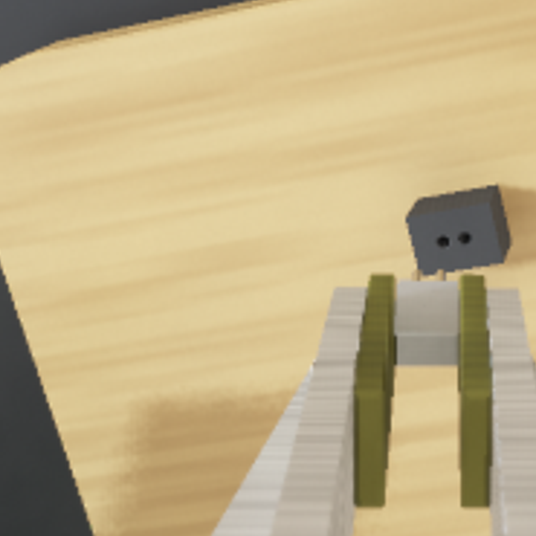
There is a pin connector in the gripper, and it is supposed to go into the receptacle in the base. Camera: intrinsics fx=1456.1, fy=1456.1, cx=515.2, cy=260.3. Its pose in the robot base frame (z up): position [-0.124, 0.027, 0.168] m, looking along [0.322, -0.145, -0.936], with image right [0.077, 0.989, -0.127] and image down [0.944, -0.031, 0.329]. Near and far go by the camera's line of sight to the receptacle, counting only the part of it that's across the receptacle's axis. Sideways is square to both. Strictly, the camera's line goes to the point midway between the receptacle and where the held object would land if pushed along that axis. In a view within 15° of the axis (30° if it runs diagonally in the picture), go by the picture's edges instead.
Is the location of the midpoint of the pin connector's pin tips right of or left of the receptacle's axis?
left
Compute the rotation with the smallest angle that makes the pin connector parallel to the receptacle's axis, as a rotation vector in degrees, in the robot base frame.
[10, -1, 0]
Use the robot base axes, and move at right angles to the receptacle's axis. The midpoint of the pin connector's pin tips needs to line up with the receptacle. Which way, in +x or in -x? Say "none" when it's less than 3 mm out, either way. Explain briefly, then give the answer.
Move right ≈ 0.7 mm, along [0.53, 0.85, 0.00]
Move away from the camera ≈ -1.2 mm, along [0.85, -0.53, 0.00]
x: 0.7 × 0.53 + -1.2 × 0.85 = -0.6 mm
Answer: none
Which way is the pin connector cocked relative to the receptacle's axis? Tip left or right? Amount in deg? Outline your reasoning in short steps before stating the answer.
Tip at [428, 273]
20 mm back along its center line: [426, 349]
If it were straight, that would be at [389, 346]
The difference has a component of 33.8 px right
At about 10.79 px/mm, that's 33.8 / 10.79 = 3.1 mm
Its rear end leans asin(3.1 / 20) = 9° that way, so its tip points left
Answer: left, 9°
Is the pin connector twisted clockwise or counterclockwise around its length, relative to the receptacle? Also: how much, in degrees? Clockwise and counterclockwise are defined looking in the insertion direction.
clockwise, 14°
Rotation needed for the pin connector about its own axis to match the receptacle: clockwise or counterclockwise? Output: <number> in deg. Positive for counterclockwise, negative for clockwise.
14
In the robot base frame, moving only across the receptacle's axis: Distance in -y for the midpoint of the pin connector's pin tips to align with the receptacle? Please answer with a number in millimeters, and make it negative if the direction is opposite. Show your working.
Move right ≈ 0.7 mm, along [0.53, 0.85, 0.00]
Move away from the camera ≈ -1.2 mm, along [0.85, -0.53, 0.00]
y: 0.7 × 0.85 + -1.2 × -0.53 = 1.2 mm
Answer: -1.2
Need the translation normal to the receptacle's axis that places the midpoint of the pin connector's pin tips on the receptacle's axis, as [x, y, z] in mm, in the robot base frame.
[-0.6, 1.2, 0.0]
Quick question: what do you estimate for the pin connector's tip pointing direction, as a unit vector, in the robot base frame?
[-0.02, -0.17, -0.99]
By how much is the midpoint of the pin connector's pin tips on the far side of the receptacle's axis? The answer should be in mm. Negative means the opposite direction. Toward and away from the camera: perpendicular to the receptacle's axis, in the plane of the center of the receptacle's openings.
1.2
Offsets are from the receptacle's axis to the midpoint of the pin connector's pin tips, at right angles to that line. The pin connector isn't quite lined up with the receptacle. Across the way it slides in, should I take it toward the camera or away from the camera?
toward
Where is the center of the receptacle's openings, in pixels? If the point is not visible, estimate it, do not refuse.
[454, 240]
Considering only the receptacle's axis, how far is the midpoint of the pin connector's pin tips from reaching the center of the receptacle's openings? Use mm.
9.2 mm
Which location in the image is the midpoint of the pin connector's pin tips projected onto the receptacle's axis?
[439, 268]
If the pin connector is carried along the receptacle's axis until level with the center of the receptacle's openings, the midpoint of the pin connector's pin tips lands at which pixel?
[443, 246]
